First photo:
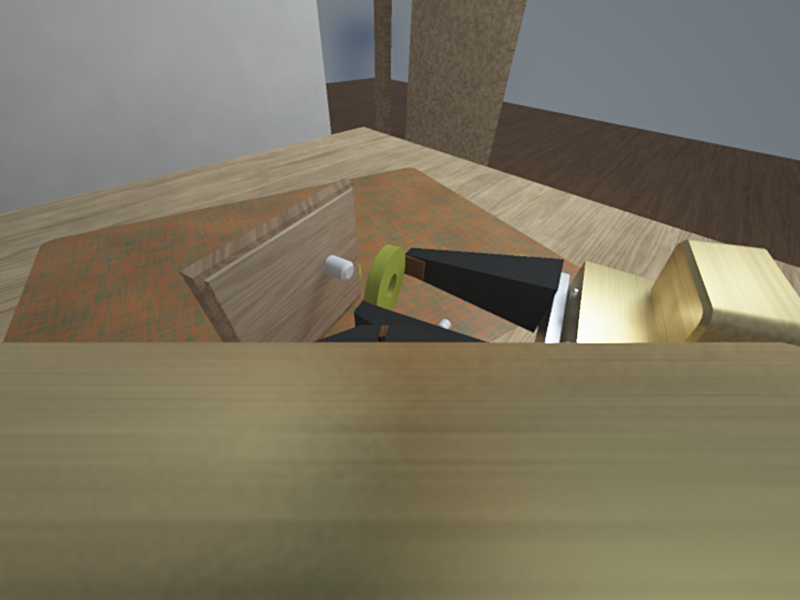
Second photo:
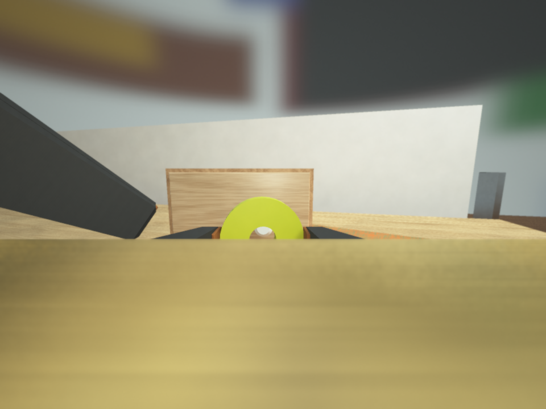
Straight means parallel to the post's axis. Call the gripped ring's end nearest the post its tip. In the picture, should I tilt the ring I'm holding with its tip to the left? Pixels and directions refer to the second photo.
No
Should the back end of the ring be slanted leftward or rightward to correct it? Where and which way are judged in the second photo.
It should be slanted leftward.
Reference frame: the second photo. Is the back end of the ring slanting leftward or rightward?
It slants rightward.
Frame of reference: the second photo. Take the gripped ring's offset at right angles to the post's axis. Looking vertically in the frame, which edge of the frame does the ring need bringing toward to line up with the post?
The bottom edge
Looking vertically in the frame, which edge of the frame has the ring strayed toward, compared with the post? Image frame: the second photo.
The top edge
